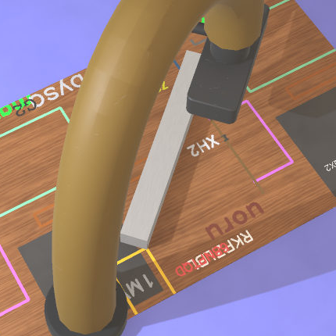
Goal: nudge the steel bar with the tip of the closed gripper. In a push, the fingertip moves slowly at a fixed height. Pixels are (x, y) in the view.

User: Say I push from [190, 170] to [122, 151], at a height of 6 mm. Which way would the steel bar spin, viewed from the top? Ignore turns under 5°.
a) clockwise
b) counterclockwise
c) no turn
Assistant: a
